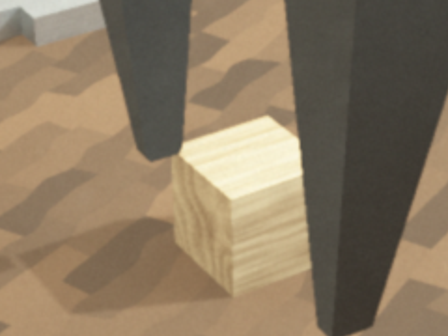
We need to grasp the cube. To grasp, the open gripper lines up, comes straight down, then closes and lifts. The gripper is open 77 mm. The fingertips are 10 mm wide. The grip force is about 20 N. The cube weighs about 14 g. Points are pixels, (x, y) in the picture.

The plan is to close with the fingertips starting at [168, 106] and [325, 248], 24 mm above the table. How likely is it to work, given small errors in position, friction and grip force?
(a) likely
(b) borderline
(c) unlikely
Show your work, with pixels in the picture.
Way in: clear.
The fingers overlap it by 4 mm from their tips.
Width at the pads: 27 mm
Once gripped, the pads press on it head-on.
Weight: about 14 g
Center of mass: [250, 204], 2 mm horizontally from the middle of where it's gripped
The pads can hold that.
Answer: a
